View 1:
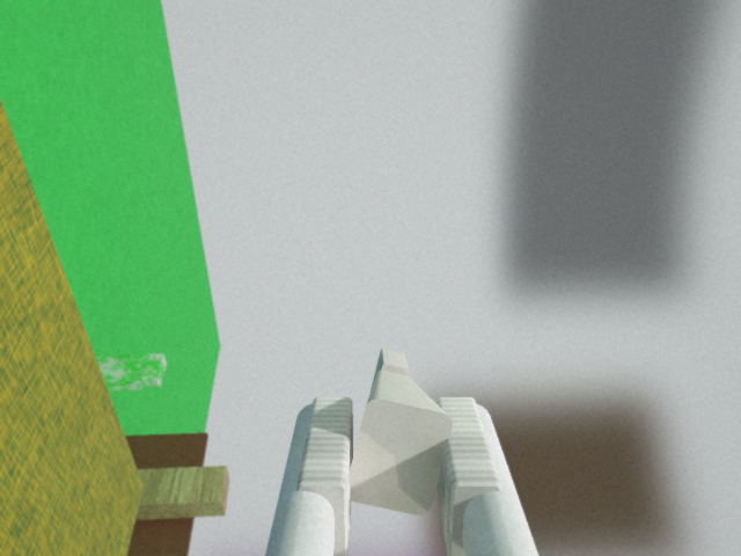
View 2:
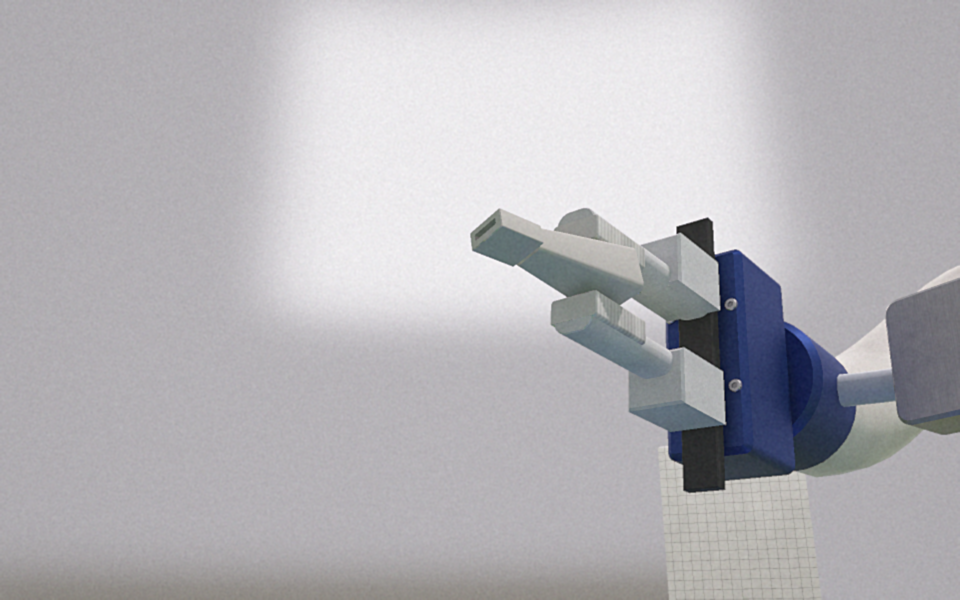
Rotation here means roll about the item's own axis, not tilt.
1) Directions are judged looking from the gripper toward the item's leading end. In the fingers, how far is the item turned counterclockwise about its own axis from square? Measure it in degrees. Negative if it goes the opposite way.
-13
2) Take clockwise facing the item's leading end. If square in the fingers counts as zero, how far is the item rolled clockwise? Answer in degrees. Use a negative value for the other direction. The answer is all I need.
-13
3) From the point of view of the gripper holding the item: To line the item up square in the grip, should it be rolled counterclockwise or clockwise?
counterclockwise
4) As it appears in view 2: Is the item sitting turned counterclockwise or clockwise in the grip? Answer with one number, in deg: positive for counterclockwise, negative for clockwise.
13
